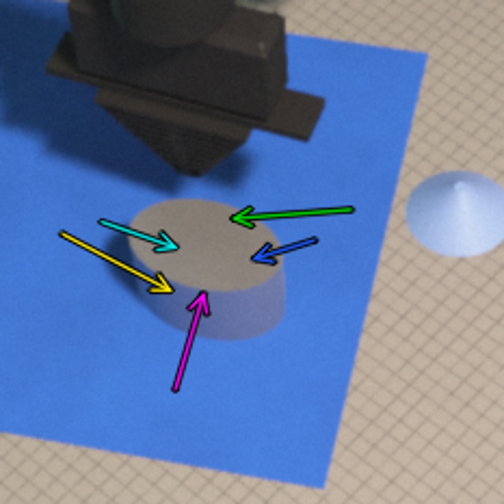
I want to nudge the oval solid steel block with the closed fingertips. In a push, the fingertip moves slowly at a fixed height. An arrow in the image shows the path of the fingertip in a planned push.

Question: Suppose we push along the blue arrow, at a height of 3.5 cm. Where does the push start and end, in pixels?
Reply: From (314, 240) to (254, 258)

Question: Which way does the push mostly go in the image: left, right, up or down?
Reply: left

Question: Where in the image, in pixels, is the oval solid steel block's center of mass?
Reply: (208, 269)

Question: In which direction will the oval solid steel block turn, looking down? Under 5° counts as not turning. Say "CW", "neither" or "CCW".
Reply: CW
